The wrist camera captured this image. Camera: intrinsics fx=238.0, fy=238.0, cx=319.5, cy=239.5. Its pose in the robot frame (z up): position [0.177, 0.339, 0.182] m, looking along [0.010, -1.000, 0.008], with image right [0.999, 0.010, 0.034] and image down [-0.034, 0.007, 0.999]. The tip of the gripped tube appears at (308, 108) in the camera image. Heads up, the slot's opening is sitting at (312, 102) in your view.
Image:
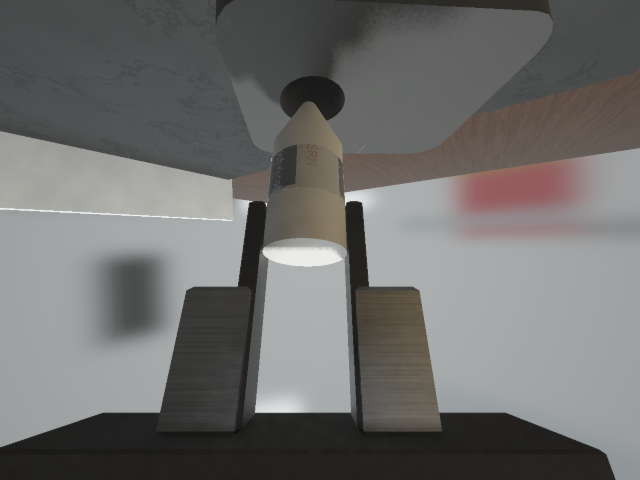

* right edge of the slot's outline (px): (344, 101)
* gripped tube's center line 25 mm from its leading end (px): (307, 166)
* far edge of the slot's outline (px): (313, 123)
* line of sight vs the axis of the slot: 51 degrees
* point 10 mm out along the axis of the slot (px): (313, 129)
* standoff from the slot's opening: 2.1 mm
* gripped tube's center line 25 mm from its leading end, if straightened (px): (312, 176)
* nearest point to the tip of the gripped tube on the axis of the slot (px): (312, 108)
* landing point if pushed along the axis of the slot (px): (308, 103)

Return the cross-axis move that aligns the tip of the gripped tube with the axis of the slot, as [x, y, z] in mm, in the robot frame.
[1.3, 0.1, 0.0]

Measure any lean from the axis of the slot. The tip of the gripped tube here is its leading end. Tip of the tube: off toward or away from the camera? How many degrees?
Away, 14°

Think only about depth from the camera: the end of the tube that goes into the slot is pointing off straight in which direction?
Away from the camera

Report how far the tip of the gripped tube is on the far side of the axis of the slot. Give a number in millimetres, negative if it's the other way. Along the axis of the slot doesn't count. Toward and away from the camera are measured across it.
+0.1

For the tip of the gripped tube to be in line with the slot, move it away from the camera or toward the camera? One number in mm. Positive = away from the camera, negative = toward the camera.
-0.1

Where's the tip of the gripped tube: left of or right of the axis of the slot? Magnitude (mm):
1.3 mm left

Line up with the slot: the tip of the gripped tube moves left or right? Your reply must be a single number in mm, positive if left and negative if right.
-1.3
